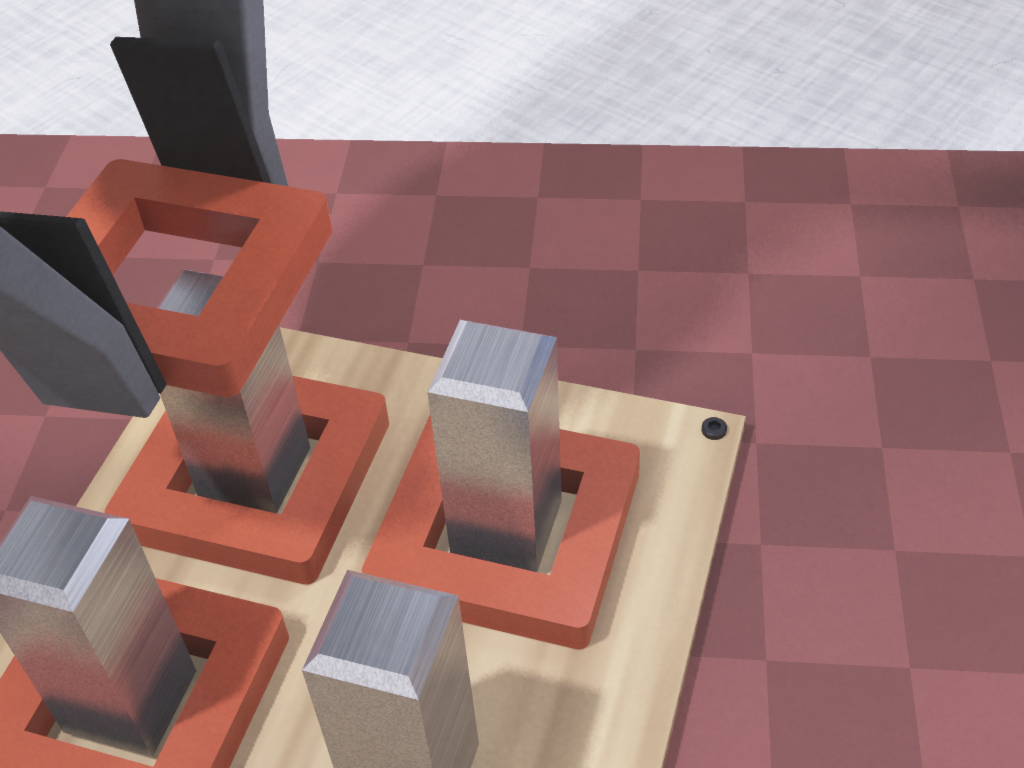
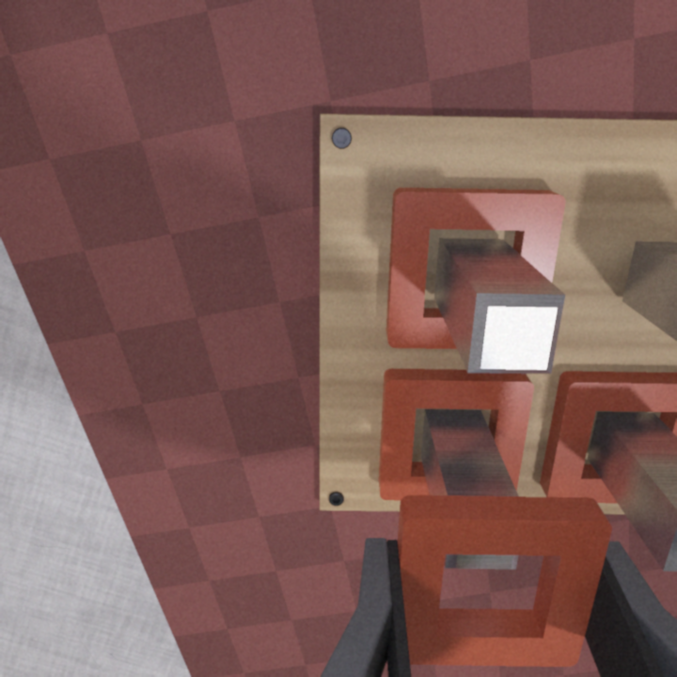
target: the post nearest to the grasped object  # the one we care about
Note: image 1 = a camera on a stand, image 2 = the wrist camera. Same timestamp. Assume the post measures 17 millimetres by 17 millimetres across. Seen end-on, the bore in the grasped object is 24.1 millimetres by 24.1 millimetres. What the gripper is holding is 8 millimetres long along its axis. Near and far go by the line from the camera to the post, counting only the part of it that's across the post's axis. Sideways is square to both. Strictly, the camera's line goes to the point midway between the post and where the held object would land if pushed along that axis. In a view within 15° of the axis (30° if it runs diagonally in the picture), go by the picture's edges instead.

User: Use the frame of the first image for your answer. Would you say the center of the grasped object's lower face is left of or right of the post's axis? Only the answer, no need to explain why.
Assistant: left
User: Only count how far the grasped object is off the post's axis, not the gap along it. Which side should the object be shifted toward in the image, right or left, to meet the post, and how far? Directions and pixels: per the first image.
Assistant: Right, 3.5 mm
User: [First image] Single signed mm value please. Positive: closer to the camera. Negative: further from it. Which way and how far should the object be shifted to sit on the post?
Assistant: 2.5
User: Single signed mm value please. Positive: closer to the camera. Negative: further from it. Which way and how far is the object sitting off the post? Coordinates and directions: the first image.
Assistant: -2.5
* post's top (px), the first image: (201, 301)
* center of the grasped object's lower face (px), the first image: (175, 287)
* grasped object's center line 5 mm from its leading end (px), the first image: (168, 265)
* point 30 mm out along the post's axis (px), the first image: (159, 162)
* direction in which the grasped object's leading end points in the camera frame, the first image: [0.05, 0.67, 0.74]
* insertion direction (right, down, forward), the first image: [0.05, 0.67, 0.74]
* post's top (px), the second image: (486, 547)
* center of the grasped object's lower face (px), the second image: (487, 570)
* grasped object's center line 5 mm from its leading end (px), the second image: (493, 588)
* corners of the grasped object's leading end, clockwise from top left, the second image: (400, 493), (598, 496), (564, 637), (390, 635)
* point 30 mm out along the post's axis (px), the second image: (526, 670)
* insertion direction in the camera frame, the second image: [0.00, -0.39, 0.92]
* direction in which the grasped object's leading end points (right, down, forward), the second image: [0.00, -0.39, 0.92]
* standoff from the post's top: 2.5 mm
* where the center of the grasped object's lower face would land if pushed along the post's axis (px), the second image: (485, 561)
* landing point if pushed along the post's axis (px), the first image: (178, 297)
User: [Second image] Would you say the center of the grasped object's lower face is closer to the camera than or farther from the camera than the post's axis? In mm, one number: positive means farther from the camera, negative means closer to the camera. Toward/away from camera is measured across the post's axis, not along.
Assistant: 4.1
